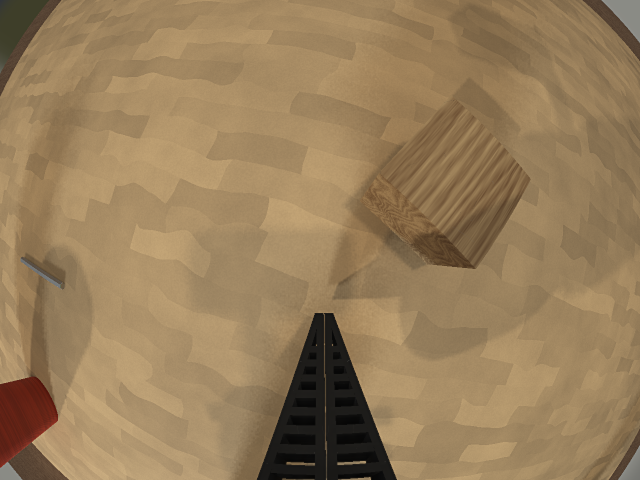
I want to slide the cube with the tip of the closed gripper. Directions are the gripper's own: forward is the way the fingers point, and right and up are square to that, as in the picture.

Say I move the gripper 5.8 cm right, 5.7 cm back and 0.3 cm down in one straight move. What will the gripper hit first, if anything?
Nothing

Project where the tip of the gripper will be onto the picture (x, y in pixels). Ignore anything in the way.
[500, 433]

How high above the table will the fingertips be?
5.3 cm
